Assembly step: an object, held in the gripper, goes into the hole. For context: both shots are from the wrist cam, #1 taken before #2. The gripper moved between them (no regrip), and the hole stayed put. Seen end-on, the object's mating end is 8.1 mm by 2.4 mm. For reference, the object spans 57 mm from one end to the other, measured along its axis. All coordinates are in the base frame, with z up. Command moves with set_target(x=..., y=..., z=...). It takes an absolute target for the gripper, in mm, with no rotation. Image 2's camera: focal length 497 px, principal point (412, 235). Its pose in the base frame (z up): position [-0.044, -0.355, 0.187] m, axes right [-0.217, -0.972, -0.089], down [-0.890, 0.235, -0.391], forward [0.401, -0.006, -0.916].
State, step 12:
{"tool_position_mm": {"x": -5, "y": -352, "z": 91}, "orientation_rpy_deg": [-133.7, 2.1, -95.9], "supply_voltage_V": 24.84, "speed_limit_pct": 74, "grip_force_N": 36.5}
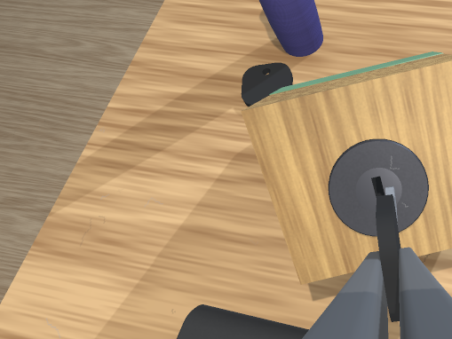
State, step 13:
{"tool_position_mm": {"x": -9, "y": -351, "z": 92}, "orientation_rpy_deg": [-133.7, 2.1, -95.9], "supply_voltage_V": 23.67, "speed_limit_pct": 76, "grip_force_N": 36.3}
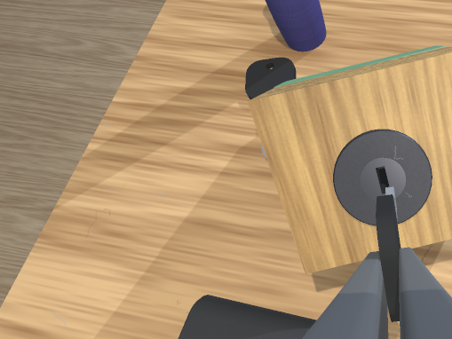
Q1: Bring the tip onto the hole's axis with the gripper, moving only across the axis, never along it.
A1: set_target(x=-7, y=-349, z=94)

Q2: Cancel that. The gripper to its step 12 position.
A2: set_target(x=-5, y=-352, z=91)

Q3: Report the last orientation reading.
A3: [-133.7, 2.1, -95.9]
